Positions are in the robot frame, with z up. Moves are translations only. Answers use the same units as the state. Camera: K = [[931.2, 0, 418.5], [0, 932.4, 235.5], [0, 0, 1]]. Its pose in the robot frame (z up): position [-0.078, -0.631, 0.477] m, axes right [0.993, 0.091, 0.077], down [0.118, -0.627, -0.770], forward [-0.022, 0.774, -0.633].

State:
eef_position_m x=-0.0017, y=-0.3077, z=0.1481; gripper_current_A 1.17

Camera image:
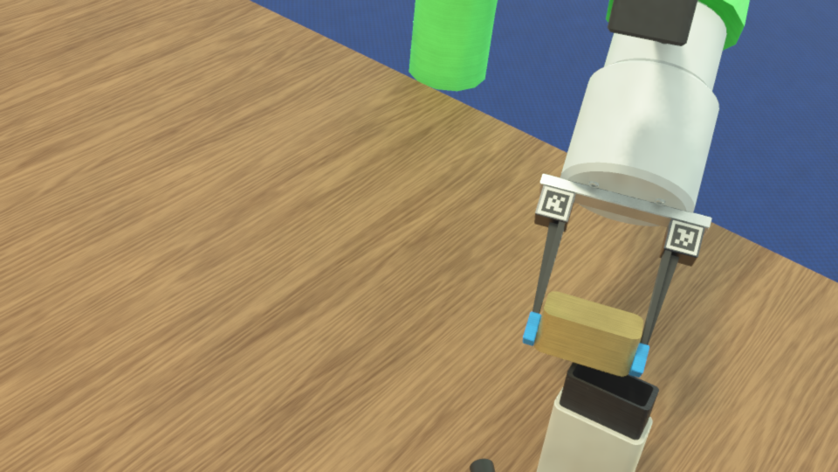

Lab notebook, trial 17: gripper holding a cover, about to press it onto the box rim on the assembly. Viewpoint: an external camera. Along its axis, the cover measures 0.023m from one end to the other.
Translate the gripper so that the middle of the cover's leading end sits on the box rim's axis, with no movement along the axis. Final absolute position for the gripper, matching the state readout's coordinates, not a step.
x=0.0132, y=-0.3220, z=0.1481
